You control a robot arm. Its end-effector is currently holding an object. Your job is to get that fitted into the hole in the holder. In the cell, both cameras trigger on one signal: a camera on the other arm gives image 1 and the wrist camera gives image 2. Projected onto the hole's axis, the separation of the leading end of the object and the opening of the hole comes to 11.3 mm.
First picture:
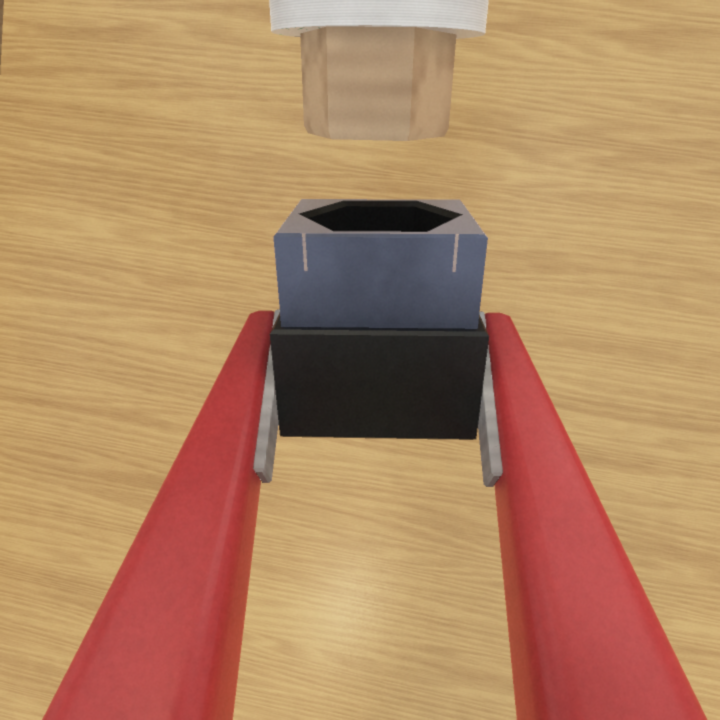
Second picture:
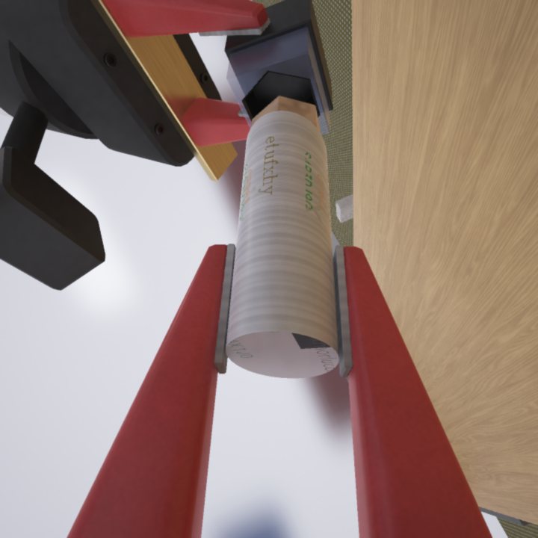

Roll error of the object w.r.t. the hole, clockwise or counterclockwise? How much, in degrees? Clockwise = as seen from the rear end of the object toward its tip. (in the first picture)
clockwise, 5°
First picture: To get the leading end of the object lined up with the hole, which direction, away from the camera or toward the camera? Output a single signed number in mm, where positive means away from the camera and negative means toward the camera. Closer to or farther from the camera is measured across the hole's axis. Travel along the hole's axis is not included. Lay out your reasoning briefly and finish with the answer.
The first picture: tip at (375, 134), hole at (380, 214)
The second picture: tip at (287, 126), hole at (281, 107)
Let g be the gap along the axis, d the offset away from the first picture's camera, and s the offset to the right in the first picture
s ≈ -0.9 mm
In the first picture it looks 11.6 mm out along the axis: 0.98 g + 0.21 d = 11.6
In the second picture it looks 2.0 mm across the axis (right is positive): 0.94 d + 0.35 s = 2.0
Solving: g = 11.3 mm, d = 2.5 mm
Answer: -2.5
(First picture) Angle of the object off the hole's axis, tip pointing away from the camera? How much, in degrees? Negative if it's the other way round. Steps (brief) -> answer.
If it were straight, the object would be seen about 86° from end-on
It's seen about 86° from end-on
Its rear end leans 86 - 86 = 0°
Answer: 0
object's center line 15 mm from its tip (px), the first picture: (377, 16)
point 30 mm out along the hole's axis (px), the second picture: (279, 173)
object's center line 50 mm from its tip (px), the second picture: (284, 264)
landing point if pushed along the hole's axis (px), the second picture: (287, 103)
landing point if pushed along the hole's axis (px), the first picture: (374, 210)
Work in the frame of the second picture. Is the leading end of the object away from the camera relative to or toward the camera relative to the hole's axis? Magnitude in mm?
toward, 1.7 mm
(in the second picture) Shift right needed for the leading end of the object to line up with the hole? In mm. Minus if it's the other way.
-2.0
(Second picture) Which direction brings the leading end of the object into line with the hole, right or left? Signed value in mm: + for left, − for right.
2.0
